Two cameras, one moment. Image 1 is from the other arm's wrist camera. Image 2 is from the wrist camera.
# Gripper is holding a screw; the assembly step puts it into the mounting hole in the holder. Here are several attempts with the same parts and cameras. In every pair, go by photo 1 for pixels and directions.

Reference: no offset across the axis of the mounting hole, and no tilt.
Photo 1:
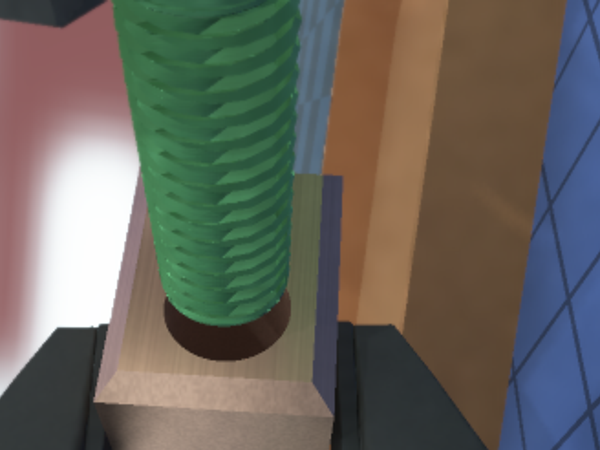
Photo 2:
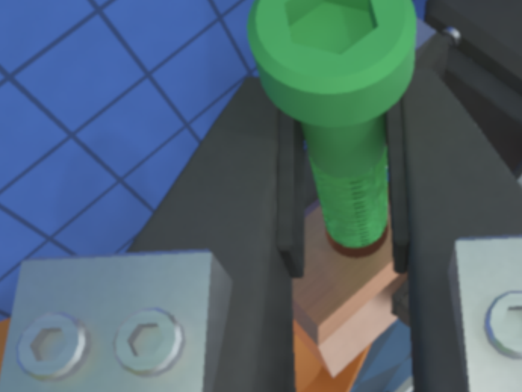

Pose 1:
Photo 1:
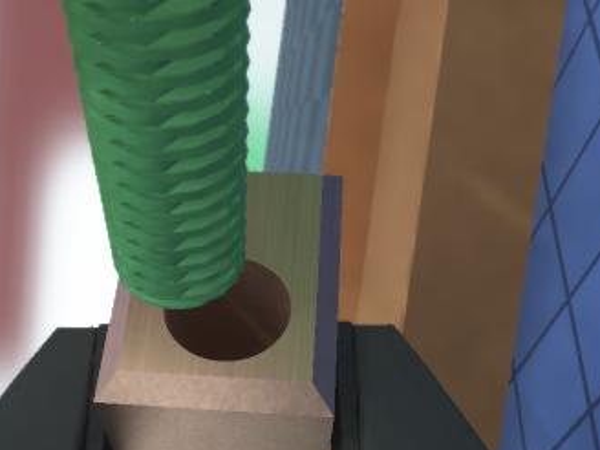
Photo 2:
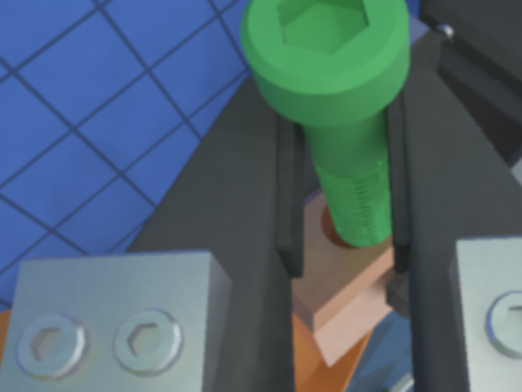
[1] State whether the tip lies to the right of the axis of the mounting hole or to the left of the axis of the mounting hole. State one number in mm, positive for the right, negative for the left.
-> -3.9
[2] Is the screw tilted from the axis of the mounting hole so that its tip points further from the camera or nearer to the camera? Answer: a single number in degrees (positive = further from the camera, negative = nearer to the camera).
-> -2

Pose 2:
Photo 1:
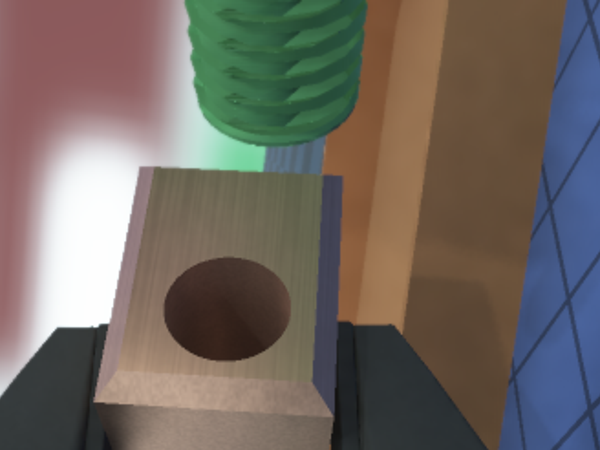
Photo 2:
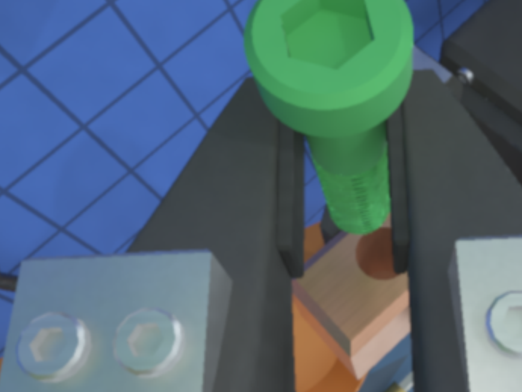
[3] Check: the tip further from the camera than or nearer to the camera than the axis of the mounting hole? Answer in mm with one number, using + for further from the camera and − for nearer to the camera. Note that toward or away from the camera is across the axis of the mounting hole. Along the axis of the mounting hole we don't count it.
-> 1.4
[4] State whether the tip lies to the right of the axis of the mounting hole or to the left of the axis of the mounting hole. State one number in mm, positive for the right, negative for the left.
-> 4.5
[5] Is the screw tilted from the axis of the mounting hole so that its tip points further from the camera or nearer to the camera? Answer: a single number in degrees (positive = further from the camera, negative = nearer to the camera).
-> -3

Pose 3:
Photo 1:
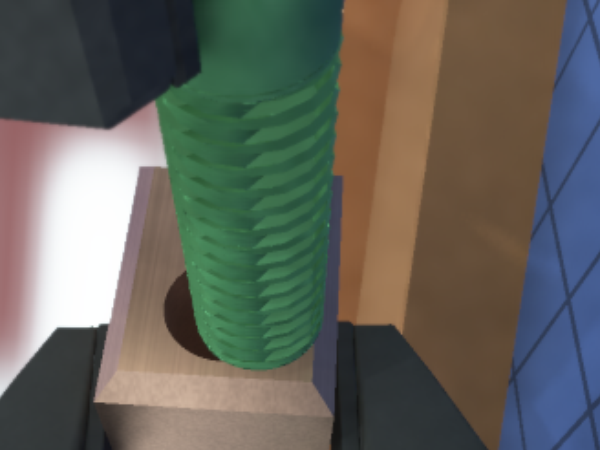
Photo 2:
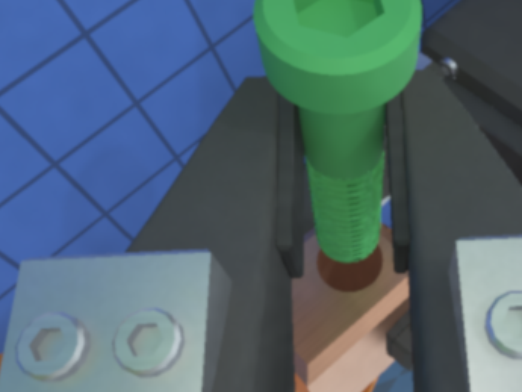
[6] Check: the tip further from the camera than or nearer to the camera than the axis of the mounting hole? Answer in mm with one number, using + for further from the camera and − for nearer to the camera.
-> -3.1
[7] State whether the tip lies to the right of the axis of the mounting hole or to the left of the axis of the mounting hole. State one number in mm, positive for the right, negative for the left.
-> 3.1
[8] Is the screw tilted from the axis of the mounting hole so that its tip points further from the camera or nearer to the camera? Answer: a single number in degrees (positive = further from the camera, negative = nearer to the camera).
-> 1
